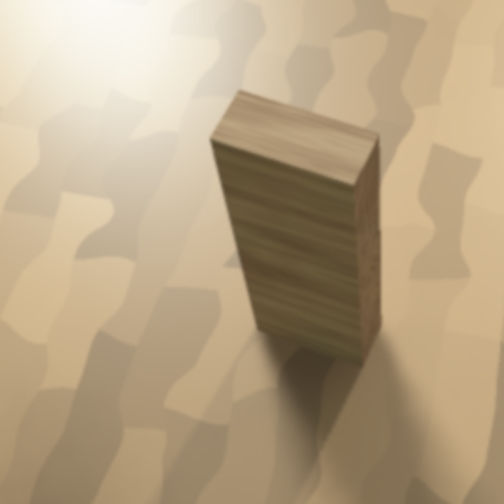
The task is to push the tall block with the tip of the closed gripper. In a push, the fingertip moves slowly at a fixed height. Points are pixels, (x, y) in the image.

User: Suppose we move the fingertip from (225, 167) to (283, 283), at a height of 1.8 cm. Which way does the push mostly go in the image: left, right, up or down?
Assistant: down

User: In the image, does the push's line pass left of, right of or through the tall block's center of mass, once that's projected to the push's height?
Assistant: Left of it

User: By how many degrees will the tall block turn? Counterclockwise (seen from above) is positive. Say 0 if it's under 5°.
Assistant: 33
